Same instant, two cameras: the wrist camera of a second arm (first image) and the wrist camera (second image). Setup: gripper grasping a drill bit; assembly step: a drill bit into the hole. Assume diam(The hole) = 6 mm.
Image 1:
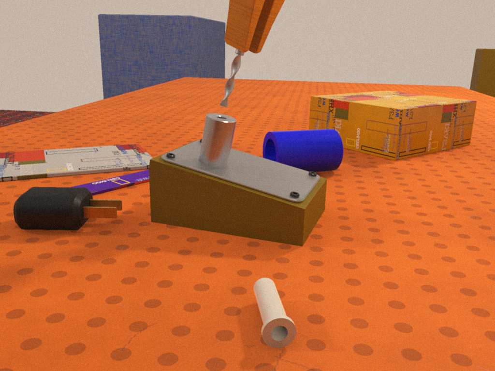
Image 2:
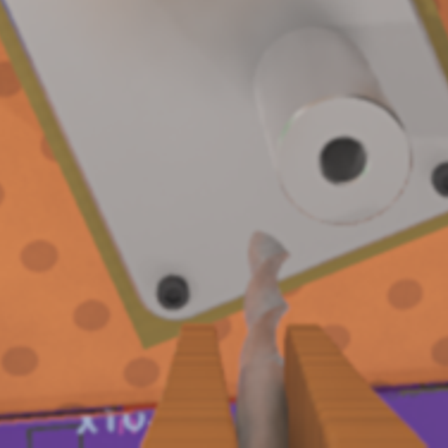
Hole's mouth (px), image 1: x=221, y=117
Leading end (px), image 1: x=223, y=106
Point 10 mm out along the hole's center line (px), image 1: x=224, y=100
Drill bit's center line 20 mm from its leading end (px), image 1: x=233, y=73
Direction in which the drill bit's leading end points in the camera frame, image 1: [-0.30, 0.91, 0.27]
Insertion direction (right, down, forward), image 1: [-0.20, 0.92, 0.35]
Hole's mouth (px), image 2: x=344, y=161
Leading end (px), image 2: x=269, y=245
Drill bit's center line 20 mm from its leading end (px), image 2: x=265, y=324
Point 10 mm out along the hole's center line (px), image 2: x=358, y=195
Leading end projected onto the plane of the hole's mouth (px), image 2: x=266, y=231
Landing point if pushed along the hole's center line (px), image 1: x=222, y=112
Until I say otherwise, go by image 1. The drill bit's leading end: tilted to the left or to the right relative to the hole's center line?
Left
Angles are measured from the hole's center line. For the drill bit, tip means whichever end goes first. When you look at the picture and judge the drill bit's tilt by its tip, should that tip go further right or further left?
The tip should go further right.
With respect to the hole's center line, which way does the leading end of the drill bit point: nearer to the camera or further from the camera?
Nearer
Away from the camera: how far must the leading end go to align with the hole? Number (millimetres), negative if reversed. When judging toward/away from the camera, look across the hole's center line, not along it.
-13.7
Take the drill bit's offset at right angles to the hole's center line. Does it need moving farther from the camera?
No.
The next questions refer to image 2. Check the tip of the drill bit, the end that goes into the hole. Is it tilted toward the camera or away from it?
Away from it
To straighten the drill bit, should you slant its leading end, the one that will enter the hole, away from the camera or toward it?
toward
